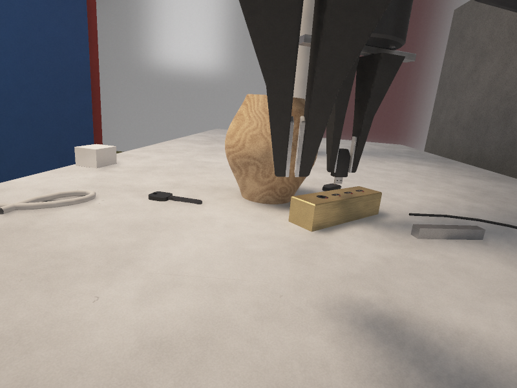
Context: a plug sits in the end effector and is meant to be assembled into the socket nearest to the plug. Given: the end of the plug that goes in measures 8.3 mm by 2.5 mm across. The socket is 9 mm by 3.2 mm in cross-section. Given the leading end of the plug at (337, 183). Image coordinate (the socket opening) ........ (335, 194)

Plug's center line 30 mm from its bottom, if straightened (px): (342, 150)
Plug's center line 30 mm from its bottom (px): (342, 150)
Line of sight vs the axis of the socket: 76 degrees
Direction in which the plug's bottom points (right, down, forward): [-0.08, 0.96, 0.26]
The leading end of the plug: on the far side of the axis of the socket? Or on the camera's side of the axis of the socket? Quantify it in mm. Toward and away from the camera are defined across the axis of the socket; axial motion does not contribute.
Hard to tell from this view: somewhere between 9.0 mm to the camera's side and 8.0 mm to the far side. I'd look again from closer, or from another side.
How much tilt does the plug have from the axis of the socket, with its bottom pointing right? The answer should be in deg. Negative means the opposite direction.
0
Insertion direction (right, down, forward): [-0.08, 0.96, 0.26]
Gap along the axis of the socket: 10.8 mm
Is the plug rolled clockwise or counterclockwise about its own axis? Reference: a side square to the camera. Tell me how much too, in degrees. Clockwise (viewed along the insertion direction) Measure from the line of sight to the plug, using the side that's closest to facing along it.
Can't tell exactly from this view: probably between 15 degrees counterclockwise and 65 degrees counterclockwise. I'd look again from closer, or from another side.
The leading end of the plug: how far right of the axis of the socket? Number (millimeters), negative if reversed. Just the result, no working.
0.4
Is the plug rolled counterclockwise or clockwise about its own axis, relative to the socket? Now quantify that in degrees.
Can't tell exactly from this view: somewhere between 57 degrees clockwise and 8 degrees clockwise. A closer look or another angle would help.
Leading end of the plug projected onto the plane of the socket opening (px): (336, 195)
